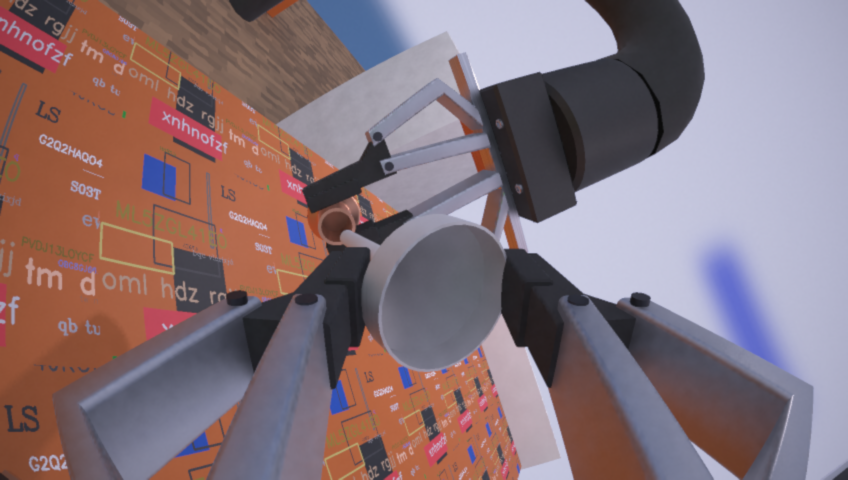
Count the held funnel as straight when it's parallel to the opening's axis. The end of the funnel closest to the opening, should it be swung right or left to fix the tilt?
It should be swung right.
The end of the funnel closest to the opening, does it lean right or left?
It leans left.
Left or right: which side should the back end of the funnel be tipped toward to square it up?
Left
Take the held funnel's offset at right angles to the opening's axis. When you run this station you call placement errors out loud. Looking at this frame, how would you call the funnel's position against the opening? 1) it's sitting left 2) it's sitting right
2
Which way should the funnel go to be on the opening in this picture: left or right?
left
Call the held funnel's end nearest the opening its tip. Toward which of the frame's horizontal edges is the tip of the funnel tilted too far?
Toward the top edge
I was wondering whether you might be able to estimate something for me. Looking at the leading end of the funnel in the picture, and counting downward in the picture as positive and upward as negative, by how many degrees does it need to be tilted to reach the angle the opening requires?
+3°
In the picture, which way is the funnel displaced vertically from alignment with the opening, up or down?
Down
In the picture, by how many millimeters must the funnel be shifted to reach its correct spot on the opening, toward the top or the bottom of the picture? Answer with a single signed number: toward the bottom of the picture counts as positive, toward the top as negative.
-2 mm
